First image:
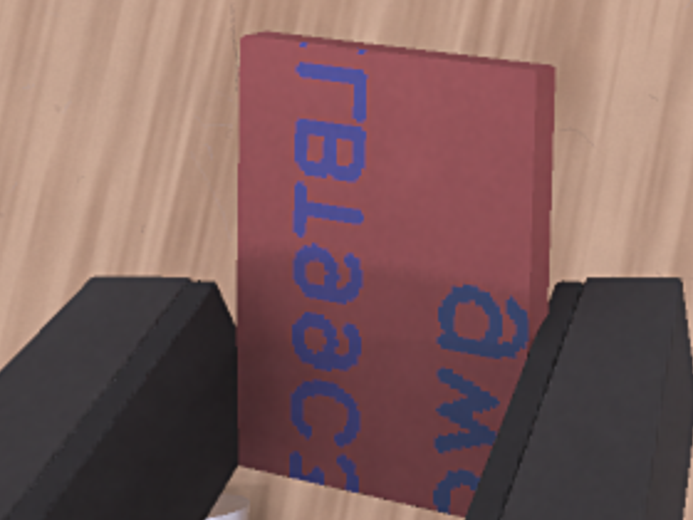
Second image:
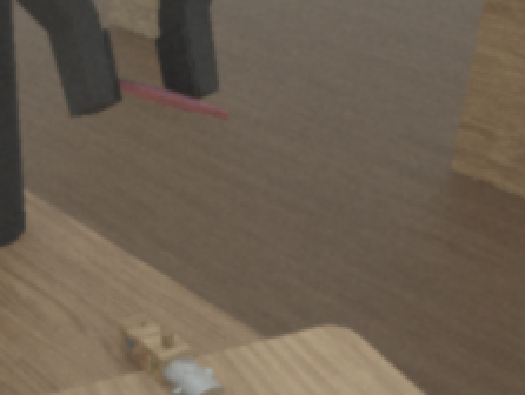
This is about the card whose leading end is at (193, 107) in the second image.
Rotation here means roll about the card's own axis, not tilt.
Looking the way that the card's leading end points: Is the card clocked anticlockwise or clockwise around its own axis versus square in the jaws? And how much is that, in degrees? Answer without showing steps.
16 degrees anticlockwise

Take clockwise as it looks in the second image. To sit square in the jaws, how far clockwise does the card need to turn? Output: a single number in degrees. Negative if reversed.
-16

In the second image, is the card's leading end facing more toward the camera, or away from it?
Toward
